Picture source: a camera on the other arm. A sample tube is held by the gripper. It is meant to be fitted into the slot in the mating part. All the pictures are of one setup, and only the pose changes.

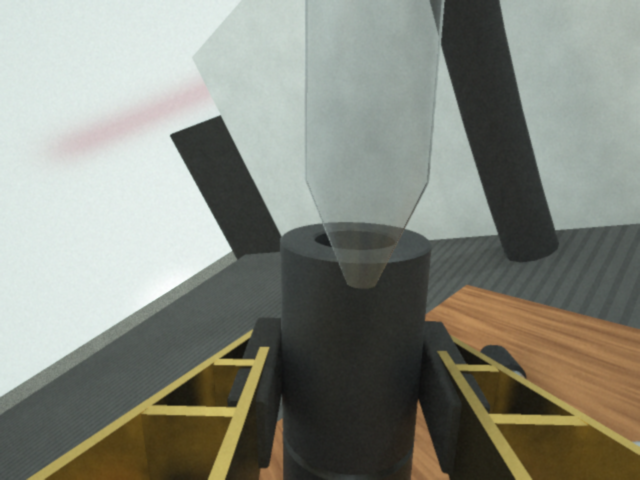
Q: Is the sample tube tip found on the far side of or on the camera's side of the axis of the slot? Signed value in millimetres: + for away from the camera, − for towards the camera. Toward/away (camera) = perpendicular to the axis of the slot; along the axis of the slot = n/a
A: -31.6
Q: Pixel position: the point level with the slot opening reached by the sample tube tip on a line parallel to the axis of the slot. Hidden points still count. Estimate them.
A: (360, 307)
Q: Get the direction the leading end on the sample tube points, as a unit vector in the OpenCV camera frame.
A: [-0.01, 0.97, 0.26]
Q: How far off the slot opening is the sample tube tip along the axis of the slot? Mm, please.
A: 2.9 mm

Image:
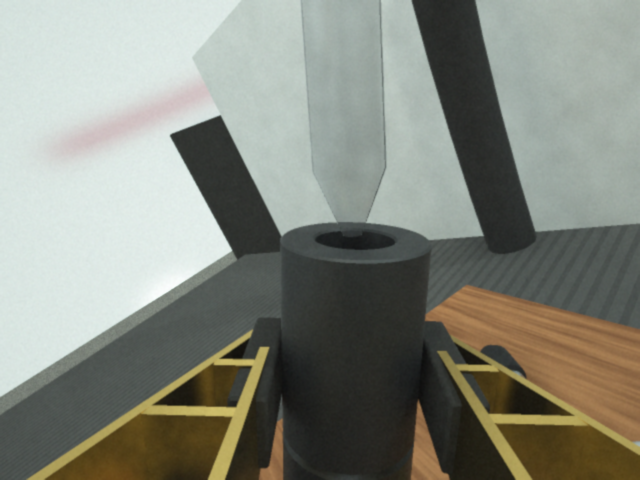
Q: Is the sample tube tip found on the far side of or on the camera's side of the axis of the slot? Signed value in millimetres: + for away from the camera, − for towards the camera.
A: -3.9
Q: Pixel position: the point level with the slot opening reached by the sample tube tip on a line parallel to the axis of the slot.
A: (352, 243)
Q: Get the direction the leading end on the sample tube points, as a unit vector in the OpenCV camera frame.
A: [0.07, 0.98, 0.20]
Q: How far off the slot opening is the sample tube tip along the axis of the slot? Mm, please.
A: 1.5 mm

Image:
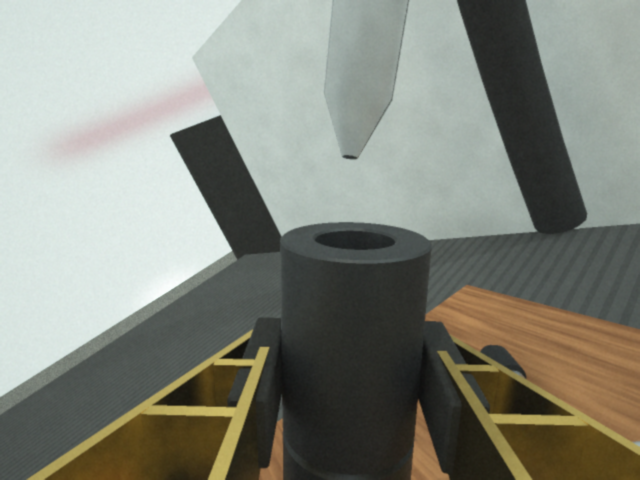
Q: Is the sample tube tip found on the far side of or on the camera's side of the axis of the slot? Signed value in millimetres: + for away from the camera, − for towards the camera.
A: 7.7
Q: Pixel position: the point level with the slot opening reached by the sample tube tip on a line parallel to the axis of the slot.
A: (347, 228)
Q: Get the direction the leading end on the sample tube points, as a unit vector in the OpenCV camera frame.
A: [-0.10, 0.89, 0.44]
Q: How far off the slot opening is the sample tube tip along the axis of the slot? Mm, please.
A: 14.7 mm

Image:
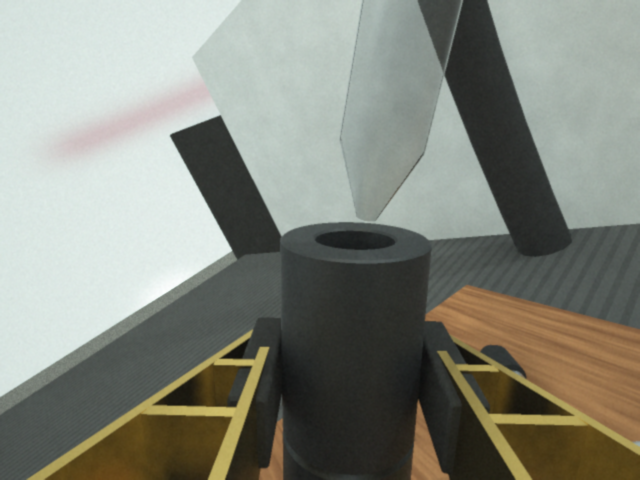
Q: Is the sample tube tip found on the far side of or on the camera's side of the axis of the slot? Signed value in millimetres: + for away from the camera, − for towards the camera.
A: -10.2
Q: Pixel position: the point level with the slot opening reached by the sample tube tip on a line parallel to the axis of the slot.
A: (364, 253)
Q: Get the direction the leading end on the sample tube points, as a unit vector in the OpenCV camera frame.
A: [-0.15, 0.91, 0.39]
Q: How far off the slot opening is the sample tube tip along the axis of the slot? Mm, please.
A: 6.1 mm

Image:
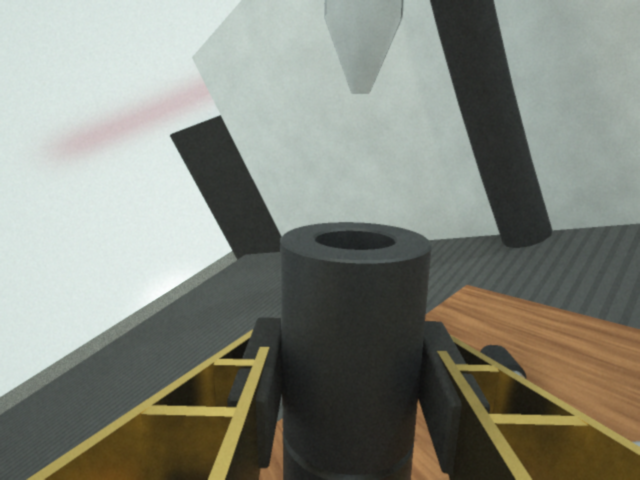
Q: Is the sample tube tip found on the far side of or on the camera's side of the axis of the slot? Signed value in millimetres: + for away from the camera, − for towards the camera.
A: 0.0
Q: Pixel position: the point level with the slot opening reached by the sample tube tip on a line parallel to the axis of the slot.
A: (354, 237)
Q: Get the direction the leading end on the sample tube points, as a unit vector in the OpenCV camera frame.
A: [-0.01, 0.97, 0.26]
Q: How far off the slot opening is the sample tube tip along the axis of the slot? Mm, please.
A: 26.1 mm

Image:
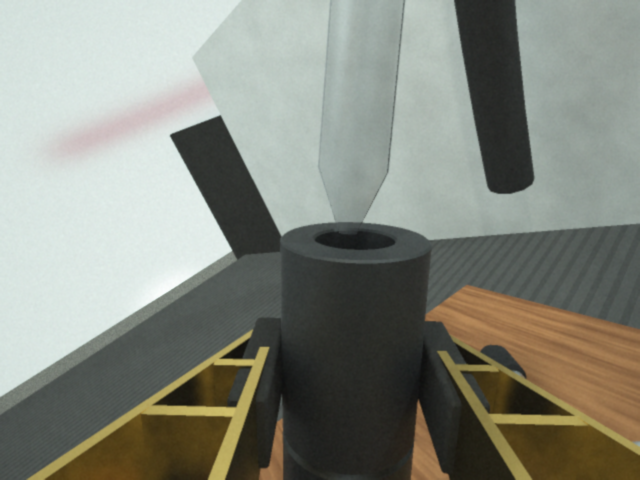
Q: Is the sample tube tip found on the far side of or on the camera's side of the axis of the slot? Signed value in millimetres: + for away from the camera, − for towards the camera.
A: -1.4
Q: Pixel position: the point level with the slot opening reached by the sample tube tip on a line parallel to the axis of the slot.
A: (347, 239)
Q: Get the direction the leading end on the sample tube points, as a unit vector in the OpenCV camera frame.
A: [-0.07, 0.99, 0.14]
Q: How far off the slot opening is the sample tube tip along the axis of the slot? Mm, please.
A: 1.2 mm

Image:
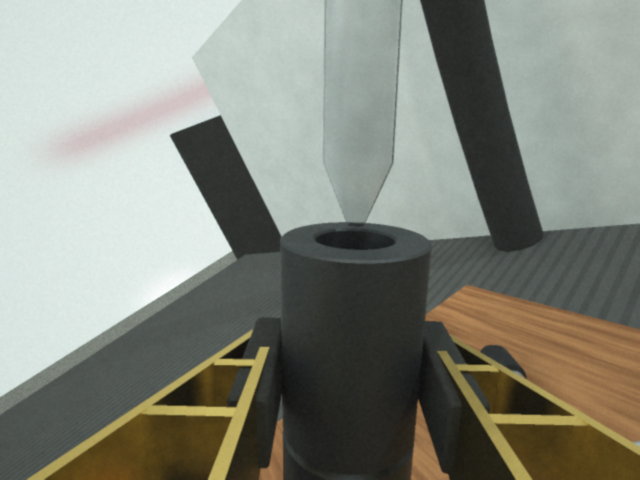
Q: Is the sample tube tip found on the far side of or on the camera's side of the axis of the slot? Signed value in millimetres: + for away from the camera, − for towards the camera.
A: 0.7
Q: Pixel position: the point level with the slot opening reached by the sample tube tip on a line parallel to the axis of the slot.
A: (355, 237)
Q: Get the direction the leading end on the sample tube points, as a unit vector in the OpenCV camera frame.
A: [-0.01, 0.97, 0.26]
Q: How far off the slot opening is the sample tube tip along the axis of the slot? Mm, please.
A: 2.4 mm

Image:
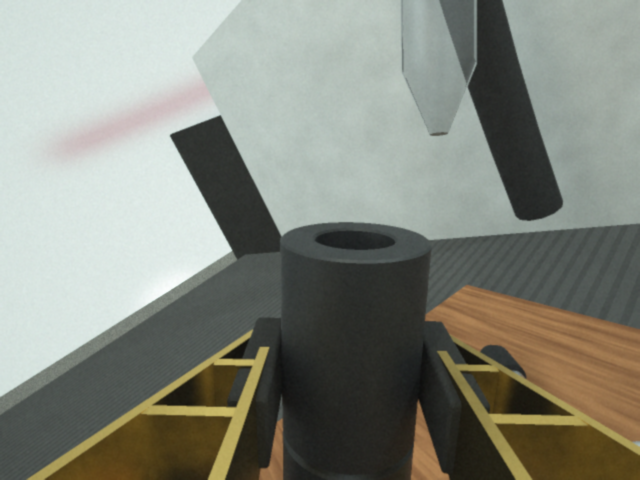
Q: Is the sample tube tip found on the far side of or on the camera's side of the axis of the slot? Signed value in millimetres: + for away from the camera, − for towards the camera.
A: 4.7
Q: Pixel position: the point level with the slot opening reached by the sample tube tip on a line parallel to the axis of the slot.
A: (429, 236)
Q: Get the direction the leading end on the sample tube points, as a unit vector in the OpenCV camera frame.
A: [0.03, 1.00, 0.06]
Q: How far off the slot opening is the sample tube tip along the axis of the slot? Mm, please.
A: 19.4 mm
